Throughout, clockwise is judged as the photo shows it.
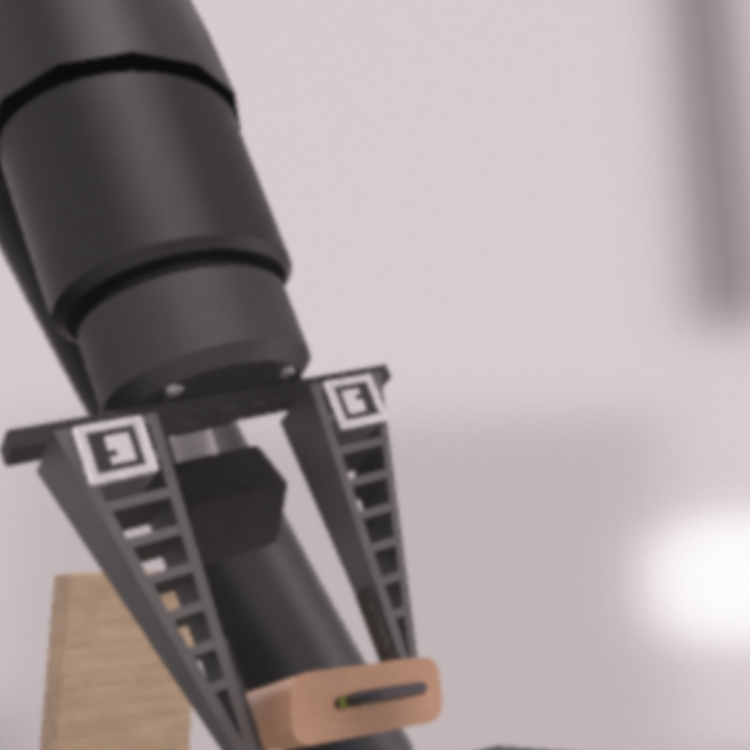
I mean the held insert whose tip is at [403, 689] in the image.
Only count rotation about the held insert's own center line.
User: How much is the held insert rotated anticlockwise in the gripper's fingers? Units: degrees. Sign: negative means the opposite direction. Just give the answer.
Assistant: -15
